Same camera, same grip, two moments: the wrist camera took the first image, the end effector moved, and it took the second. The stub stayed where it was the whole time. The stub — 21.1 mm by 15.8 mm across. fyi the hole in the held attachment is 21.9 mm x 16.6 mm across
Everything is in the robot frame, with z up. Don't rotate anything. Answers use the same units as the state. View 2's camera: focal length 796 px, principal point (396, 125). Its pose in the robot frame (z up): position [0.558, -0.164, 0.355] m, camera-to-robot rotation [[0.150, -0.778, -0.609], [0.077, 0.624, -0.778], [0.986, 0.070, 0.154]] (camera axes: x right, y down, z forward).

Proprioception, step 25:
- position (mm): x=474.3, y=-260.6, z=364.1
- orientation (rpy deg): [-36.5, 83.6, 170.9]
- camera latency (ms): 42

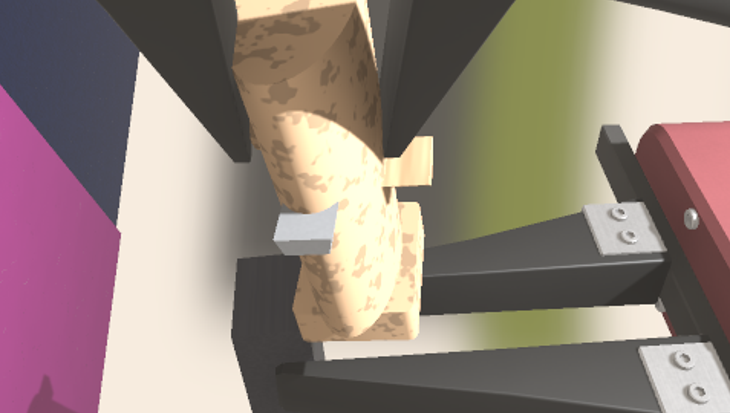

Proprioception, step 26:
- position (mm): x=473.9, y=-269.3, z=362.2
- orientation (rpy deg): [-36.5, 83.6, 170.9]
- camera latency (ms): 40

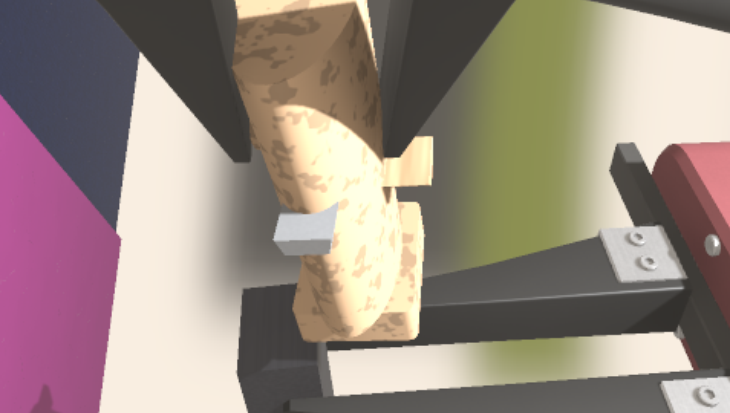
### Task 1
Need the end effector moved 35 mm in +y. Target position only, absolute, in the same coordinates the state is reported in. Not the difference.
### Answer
x=473.9, y=-234.3, z=362.2
